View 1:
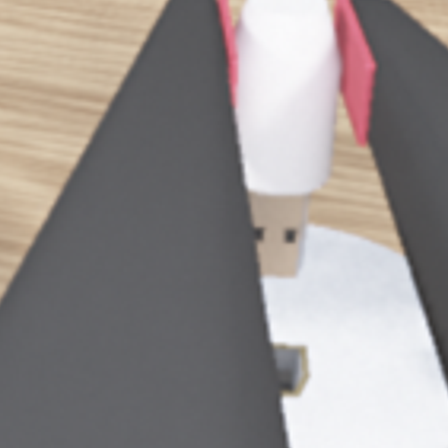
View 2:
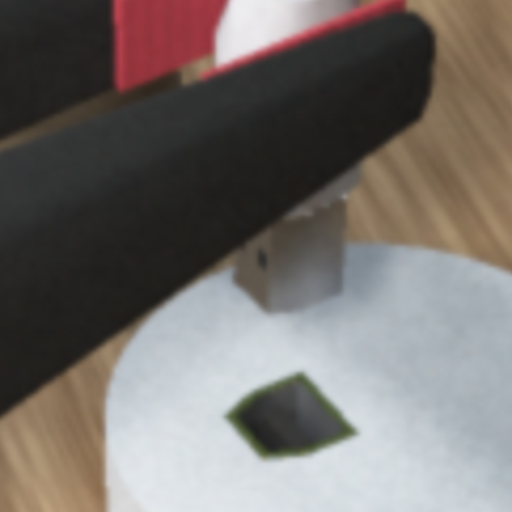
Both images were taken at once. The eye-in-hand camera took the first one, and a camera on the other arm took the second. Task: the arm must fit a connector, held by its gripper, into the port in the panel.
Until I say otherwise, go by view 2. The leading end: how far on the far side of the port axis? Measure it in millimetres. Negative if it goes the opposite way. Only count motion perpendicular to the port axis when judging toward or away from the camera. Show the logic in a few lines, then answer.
View 2: leading end at [283, 286], port at [286, 420]
View 1: leading end at [267, 260], port at [265, 368]
Let g be the gap along the axis, d the offset away from view 2's camera, and s the offset to the right in view 2
s ≈ -0.7 mm
In view 2 it looks 11.8 mm out along the axis: 0.76 g + 0.65 d = 11.8
In view 1 it looks -0.8 mm across the axis (right is positive): -0.89 d + 0.46 s = -0.8
Solving: g = 15.1 mm, d = 0.5 mm
=> 0.5
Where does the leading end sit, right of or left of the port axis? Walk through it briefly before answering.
Leading end at [283, 286], port at [286, 420]
Gap along the axis ≈ 15.2 mm
Pushed straight in, it lands at [279, 416]
Its miss has a component of 7.8 px left
Scale that way ≈ 10.52 px/mm
Offset = 7.8 / 10.52 = 0.7 mm
=> Left
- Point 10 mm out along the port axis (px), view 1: [271, 297]
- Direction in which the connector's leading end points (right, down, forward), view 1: [-0.03, 0.94, 0.35]
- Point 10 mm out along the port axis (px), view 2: [290, 335]
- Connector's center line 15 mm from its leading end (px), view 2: [289, 145]
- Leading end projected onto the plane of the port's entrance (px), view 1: [259, 370]
